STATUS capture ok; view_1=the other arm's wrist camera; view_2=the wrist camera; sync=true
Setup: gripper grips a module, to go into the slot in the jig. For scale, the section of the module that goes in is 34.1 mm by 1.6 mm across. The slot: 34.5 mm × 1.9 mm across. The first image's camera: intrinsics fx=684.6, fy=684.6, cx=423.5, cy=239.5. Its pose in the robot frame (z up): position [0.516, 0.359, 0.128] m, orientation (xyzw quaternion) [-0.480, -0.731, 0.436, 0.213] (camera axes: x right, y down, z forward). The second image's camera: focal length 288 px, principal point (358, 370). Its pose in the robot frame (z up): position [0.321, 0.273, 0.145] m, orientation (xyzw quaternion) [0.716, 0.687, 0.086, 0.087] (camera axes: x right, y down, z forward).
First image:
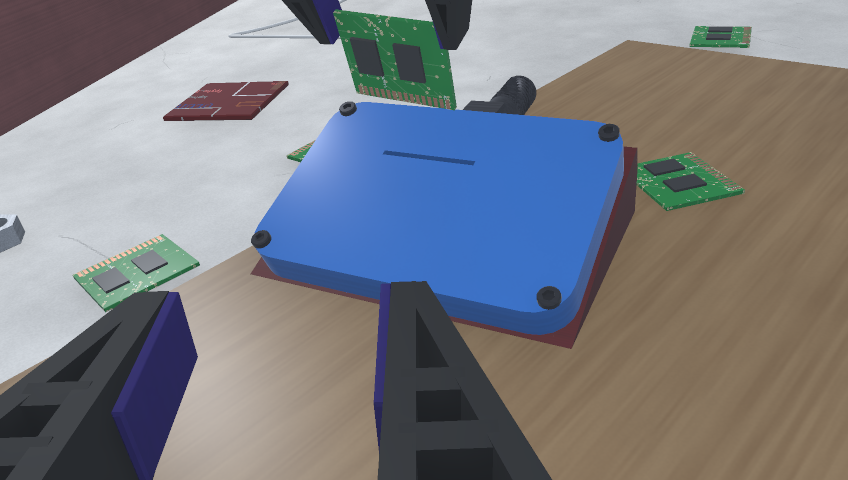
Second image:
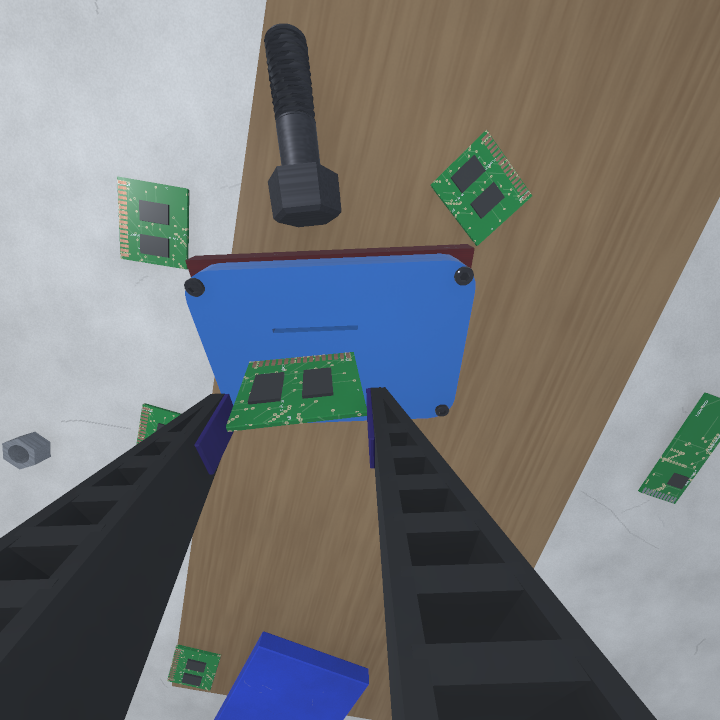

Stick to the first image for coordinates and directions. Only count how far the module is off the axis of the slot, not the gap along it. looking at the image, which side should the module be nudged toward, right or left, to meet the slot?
right
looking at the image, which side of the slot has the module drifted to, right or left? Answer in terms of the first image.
left
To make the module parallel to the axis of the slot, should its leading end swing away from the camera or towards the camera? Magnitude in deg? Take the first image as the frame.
4° towards
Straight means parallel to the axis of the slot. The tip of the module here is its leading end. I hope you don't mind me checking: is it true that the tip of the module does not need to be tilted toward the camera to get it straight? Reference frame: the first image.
No
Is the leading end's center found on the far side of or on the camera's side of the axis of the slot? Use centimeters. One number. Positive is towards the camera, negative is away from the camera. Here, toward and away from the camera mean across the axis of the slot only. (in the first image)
-0.15
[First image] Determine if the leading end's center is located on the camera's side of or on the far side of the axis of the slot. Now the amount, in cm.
0.15 cm to the far side
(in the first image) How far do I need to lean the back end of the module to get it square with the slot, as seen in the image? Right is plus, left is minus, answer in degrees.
-5°
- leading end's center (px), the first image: (405, 100)
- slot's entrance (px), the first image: (427, 157)
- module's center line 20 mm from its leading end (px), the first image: (393, 48)
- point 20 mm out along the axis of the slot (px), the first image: (412, 112)
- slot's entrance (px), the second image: (315, 329)
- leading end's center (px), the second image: (302, 358)
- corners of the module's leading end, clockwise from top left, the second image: (249, 361), (353, 351), (353, 355), (250, 365)
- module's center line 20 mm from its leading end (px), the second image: (300, 395)
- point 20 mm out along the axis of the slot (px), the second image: (308, 354)
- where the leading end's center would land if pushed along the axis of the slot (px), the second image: (311, 327)
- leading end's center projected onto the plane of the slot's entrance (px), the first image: (424, 155)
